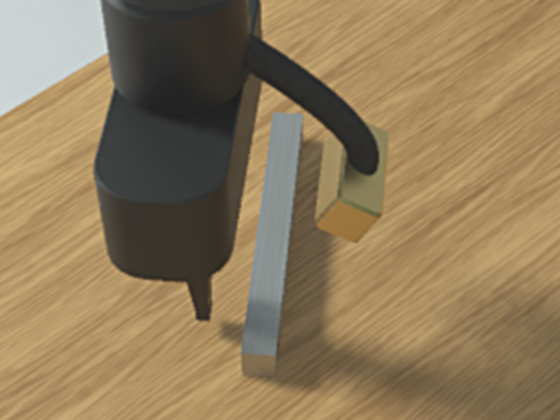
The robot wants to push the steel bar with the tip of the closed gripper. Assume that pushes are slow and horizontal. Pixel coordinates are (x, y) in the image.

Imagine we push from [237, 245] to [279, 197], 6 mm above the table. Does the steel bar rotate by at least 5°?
Yes.
